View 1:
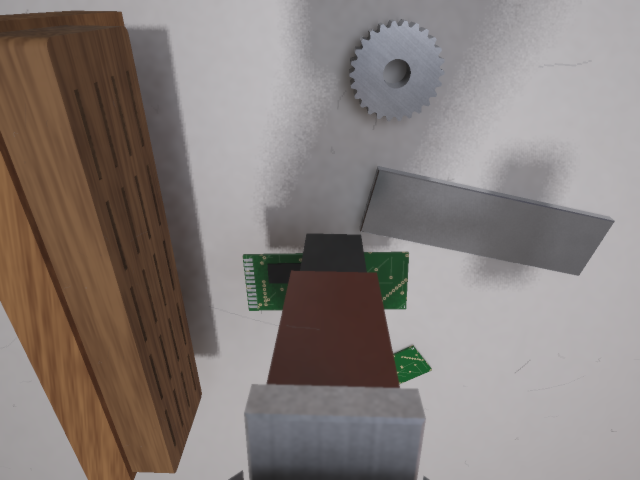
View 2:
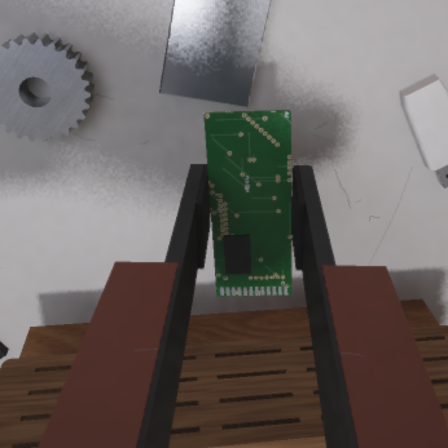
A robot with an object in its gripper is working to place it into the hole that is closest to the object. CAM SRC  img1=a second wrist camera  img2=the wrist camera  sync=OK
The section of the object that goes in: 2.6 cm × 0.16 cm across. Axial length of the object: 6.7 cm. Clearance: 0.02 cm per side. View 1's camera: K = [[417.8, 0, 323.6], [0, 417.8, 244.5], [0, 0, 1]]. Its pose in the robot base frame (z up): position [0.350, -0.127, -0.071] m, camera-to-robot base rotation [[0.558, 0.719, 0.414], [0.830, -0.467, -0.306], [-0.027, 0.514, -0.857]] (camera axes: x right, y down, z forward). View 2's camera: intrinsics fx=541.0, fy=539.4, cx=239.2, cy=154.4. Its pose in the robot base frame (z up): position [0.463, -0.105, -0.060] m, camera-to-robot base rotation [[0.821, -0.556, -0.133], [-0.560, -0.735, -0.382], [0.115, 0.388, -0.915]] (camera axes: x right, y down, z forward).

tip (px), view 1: (246, 283)
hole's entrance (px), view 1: (160, 280)
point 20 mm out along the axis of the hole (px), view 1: (207, 282)
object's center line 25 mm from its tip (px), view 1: (305, 282)
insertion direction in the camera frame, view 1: [-1.00, -0.02, 0.02]
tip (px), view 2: (254, 294)
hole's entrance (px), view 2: (252, 374)
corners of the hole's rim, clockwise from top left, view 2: (216, 375), (286, 369), (287, 373), (217, 379)
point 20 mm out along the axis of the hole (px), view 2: (253, 331)
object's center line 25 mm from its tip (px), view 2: (251, 232)
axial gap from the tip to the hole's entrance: 36 mm
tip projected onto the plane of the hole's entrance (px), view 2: (252, 374)
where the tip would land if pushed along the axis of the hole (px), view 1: (160, 280)
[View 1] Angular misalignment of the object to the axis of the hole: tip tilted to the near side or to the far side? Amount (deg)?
1.6° to the far side
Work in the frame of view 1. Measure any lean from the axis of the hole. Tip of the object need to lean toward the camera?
Yes
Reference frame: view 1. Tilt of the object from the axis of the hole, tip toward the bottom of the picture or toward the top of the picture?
down
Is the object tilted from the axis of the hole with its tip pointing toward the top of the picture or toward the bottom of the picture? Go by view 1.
down
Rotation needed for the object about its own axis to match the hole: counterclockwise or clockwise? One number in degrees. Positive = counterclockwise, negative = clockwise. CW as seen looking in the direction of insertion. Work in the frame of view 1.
8.0
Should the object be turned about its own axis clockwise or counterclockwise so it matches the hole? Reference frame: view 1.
counterclockwise
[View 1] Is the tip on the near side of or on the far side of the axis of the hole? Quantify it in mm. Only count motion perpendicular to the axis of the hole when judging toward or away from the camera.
0 mm
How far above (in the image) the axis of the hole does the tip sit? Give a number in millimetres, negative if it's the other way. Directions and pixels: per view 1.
0
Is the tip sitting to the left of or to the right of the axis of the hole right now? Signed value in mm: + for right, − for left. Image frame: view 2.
0
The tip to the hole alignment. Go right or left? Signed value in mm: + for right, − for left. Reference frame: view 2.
0
